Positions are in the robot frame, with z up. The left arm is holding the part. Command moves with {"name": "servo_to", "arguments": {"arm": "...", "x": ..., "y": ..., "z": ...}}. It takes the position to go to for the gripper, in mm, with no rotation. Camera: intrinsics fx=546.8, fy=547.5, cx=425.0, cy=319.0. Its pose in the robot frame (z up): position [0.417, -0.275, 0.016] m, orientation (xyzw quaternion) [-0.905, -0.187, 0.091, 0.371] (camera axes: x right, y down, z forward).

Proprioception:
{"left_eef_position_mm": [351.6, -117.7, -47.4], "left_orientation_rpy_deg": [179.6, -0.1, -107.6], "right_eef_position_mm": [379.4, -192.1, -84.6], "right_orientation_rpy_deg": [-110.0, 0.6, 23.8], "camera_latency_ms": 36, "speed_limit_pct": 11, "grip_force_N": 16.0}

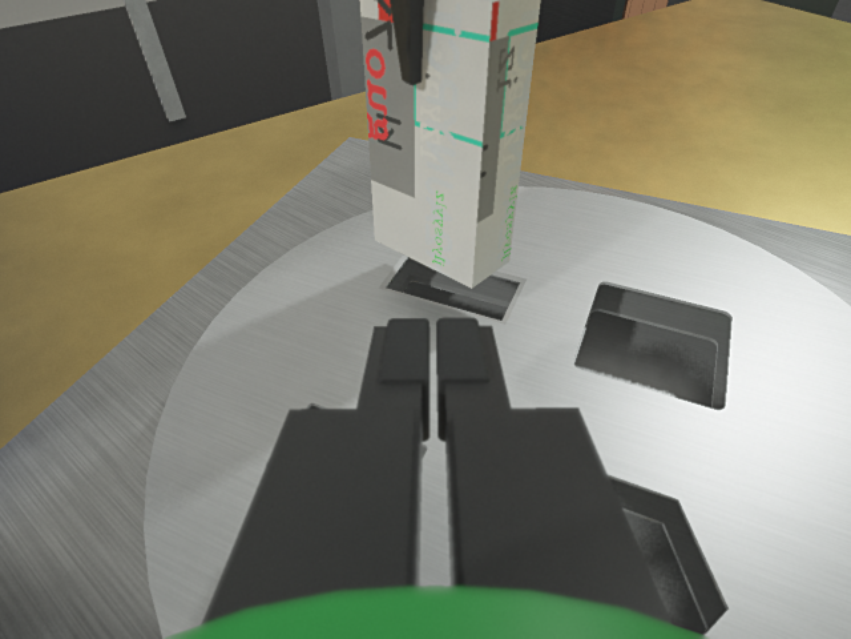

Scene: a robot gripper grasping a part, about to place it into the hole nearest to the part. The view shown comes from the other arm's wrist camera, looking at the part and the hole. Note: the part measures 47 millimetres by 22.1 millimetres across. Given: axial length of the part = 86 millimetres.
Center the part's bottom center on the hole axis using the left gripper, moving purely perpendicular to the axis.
{"name": "servo_to", "arguments": {"arm": "left", "x": 355.8, "y": -115.0, "z": -47.4}}
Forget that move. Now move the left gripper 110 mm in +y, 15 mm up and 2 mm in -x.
{"name": "servo_to", "arguments": {"arm": "left", "x": 349.6, "y": -7.7, "z": -32.4}}
